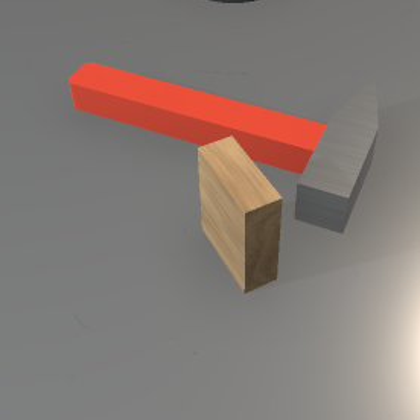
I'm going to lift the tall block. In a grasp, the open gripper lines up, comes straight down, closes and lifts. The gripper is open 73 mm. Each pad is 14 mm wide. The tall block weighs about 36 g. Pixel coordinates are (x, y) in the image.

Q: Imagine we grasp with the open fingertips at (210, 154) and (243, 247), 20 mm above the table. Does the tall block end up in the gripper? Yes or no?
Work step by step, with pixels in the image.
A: Way in: a finger hits the tall block at (257, 189).
Answer: No
